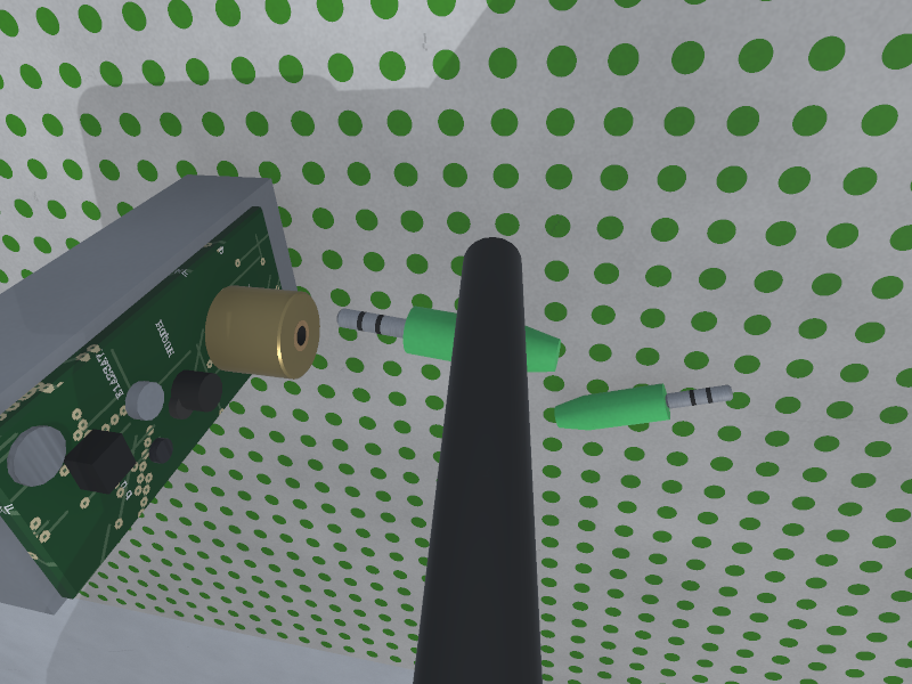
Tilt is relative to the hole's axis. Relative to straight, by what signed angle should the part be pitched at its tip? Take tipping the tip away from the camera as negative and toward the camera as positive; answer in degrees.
+2°
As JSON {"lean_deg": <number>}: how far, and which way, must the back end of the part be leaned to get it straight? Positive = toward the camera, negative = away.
{"lean_deg": -2}
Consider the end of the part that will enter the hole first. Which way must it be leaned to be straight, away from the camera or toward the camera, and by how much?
Toward the camera, 2°
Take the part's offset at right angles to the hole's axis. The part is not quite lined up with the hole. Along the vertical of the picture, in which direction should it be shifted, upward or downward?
Downward
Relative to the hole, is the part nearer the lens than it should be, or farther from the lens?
Nearer
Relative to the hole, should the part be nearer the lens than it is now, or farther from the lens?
Farther
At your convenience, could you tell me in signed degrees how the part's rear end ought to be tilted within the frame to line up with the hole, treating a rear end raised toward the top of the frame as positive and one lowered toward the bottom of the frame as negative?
+4°
